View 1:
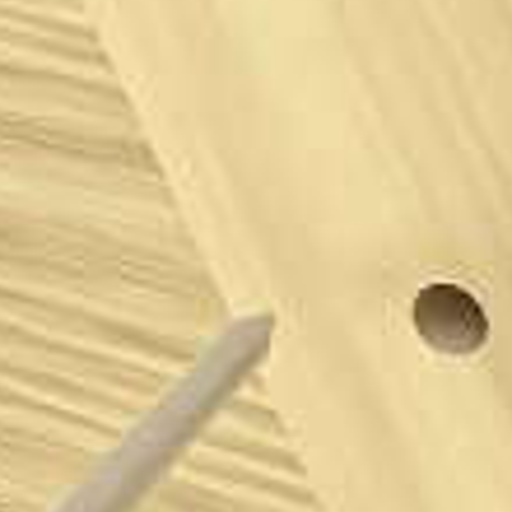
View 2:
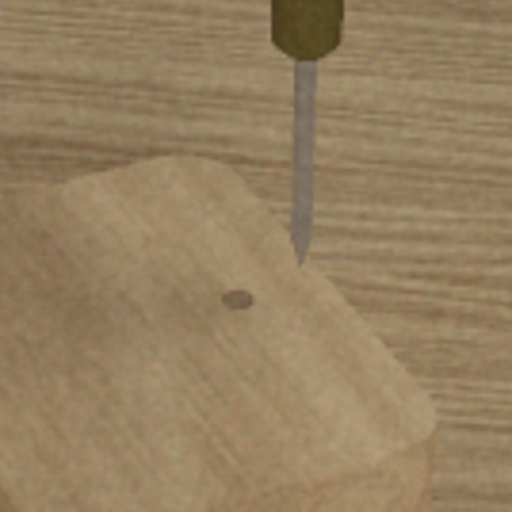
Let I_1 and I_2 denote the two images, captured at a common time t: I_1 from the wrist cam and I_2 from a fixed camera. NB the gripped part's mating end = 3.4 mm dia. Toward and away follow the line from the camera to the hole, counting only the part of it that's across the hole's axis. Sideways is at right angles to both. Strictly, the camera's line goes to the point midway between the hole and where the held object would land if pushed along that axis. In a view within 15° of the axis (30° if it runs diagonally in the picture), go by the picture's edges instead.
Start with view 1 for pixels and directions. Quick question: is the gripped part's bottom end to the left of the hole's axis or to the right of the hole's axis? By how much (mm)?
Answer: Left, 9.2 mm

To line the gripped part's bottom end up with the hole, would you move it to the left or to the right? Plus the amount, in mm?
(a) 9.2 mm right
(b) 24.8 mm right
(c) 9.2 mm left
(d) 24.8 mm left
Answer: a

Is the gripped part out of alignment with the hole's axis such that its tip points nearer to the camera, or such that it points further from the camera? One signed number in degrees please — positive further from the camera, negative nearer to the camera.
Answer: 0

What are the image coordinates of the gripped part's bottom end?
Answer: x=272, y=314

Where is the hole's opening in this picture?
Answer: x=449, y=320

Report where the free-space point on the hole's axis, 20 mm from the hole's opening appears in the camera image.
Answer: x=356, y=446

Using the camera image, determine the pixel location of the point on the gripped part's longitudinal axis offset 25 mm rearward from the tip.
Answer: x=125, y=475

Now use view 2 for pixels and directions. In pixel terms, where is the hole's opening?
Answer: x=238, y=299

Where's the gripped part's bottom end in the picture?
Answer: x=300, y=265

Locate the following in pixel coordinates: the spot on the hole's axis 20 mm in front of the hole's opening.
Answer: x=239, y=194

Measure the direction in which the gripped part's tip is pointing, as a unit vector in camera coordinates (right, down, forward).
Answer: [-0.05, 0.66, 0.75]

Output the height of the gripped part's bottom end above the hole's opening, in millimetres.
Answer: 8.2 mm

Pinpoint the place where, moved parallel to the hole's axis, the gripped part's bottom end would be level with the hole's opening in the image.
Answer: x=299, y=307

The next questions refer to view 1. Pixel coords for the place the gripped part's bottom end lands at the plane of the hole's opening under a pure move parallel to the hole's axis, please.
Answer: x=312, y=269
